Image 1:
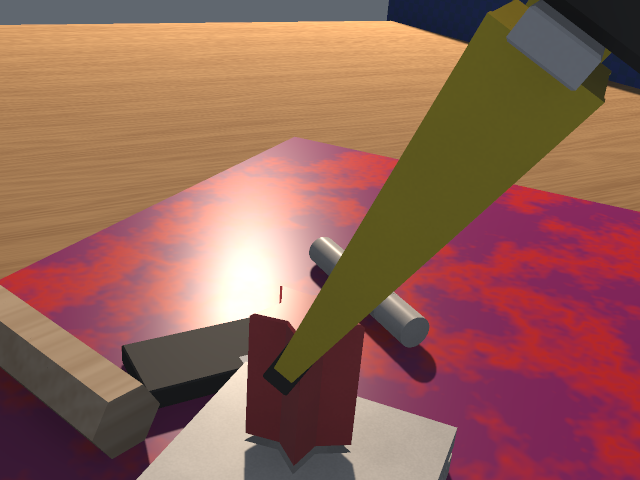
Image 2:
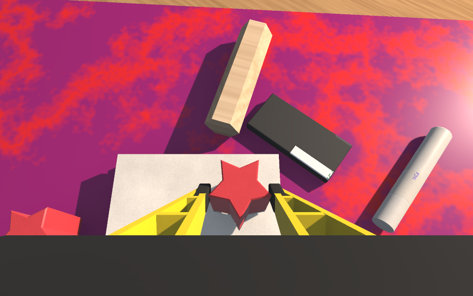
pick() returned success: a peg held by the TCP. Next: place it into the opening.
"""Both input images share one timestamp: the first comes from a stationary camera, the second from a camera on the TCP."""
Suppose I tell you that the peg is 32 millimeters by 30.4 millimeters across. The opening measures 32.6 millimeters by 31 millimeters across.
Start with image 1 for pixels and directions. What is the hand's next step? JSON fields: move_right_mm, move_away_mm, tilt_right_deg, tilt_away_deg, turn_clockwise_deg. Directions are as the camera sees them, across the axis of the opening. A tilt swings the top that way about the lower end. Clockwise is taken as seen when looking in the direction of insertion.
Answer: {"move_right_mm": 0.0, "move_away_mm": -0.1, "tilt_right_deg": 0, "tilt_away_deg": 0, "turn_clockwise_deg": 0}
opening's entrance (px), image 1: [299, 434]
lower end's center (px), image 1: [299, 429]
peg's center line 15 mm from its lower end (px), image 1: [302, 389]
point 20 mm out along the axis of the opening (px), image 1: [303, 381]
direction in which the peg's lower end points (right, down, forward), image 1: [-0.07, 0.90, 0.42]
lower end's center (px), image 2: [239, 202]
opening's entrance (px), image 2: [239, 202]
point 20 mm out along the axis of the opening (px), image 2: [239, 195]
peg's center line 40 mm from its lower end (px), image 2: [239, 186]
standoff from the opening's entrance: 2.1 mm
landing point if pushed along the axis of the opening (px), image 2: [239, 202]
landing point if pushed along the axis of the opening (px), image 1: [299, 434]
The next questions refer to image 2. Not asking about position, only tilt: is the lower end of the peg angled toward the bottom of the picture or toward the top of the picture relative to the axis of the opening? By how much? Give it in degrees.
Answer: 0.0 deg
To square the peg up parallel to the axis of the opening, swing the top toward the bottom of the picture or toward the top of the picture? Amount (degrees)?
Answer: 0.0 deg
